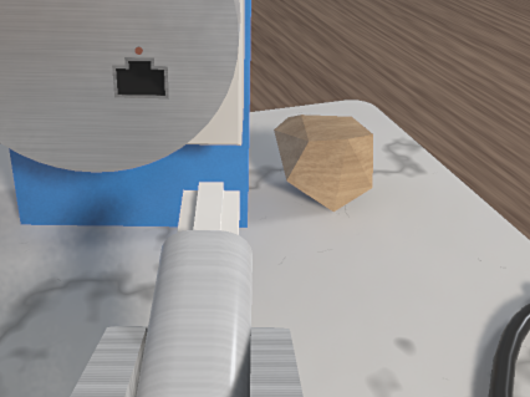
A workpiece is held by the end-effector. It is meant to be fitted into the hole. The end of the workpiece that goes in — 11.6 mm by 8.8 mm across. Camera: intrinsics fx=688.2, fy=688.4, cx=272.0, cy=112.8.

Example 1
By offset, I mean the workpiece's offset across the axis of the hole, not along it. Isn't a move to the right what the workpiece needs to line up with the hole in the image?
No

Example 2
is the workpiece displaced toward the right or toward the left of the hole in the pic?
toward the right

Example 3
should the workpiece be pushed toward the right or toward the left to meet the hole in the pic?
toward the left

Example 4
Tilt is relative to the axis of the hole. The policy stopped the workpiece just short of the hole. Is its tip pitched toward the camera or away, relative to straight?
Its tip is pitched toward the camera.

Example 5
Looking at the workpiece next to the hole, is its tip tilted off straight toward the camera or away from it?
Its tip is tilted off toward the camera.

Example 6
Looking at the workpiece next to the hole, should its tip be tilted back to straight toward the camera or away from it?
Its tip should be tilted back away from the camera.

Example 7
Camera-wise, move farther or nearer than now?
Nearer

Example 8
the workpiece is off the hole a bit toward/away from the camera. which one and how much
away, 4 mm

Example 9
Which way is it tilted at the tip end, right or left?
left

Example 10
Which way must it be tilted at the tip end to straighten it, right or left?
right
